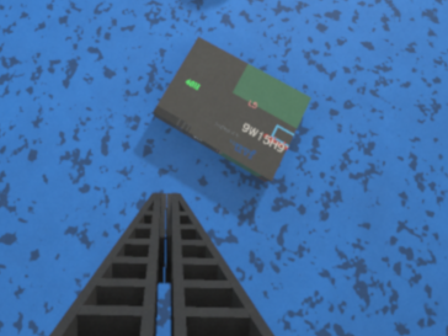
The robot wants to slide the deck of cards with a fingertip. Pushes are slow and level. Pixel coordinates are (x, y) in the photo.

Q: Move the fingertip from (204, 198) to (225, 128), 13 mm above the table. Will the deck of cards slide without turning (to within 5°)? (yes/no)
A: yes
